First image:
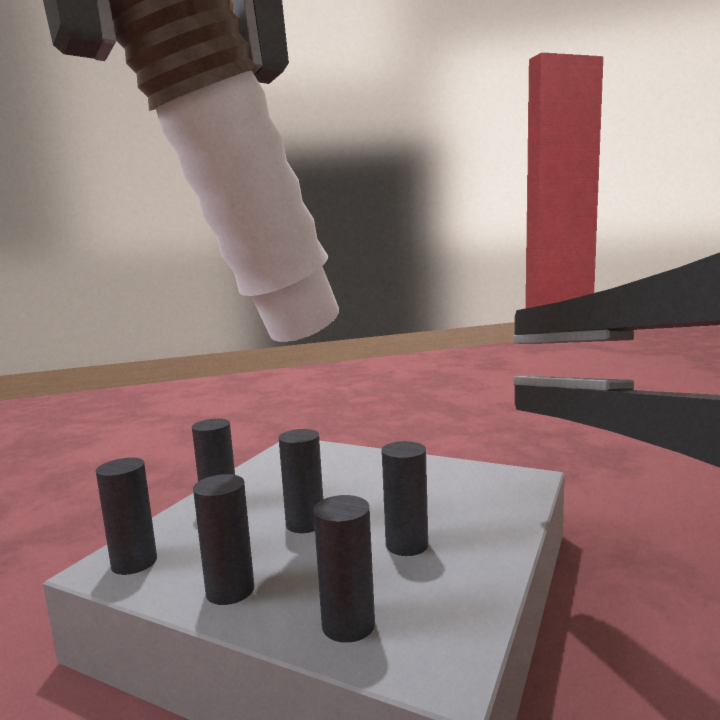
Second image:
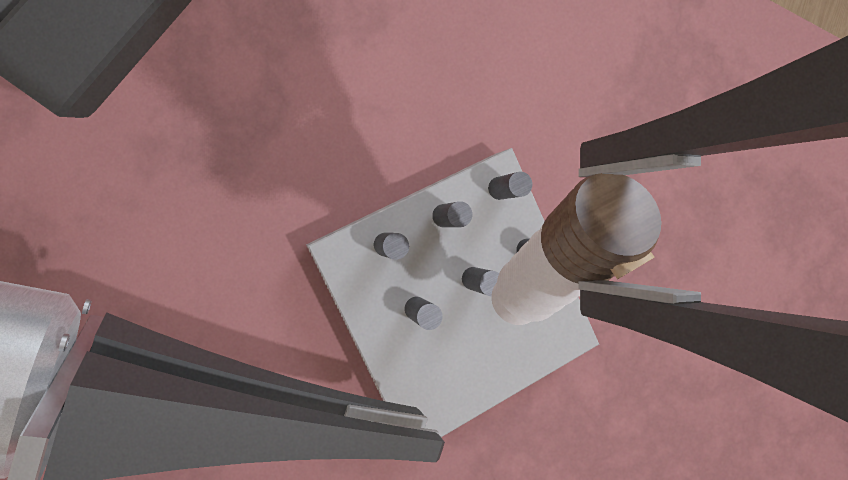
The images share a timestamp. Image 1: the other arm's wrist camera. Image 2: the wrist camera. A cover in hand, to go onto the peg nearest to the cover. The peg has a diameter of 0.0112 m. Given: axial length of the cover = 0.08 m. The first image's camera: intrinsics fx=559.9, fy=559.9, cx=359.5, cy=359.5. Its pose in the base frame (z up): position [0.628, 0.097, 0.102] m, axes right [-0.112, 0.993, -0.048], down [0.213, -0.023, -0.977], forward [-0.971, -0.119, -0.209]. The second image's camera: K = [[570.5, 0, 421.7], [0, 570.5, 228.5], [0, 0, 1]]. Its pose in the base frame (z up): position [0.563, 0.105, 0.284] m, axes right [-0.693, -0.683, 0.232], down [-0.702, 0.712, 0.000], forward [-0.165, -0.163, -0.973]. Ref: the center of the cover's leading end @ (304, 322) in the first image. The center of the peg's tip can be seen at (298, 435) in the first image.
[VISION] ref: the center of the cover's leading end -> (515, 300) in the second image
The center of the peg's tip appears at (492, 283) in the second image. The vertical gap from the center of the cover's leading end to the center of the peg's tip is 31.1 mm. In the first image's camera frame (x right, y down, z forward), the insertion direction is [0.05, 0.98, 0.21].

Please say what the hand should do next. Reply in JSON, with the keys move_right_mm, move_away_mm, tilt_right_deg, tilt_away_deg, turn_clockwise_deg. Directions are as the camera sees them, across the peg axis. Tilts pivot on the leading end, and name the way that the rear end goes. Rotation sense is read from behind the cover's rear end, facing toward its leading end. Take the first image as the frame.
{"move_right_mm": -3.8, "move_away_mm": -0.1, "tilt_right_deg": 18, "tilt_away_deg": 14, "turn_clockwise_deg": 0}
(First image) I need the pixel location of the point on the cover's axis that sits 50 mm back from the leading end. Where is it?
(221, 130)
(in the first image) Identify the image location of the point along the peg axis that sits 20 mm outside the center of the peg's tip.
(293, 364)
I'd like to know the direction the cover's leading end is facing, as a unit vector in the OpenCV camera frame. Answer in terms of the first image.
[0.33, 0.83, 0.45]
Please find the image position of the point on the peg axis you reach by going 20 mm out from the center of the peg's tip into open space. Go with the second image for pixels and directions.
(509, 288)
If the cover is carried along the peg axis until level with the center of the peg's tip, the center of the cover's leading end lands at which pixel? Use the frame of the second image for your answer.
(487, 291)
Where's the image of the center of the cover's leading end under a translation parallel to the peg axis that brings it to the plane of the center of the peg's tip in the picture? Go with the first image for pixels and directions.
(312, 434)
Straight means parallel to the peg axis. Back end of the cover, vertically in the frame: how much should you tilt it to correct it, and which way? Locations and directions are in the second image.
21°, down
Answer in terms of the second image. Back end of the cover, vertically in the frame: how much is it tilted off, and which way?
21°, up
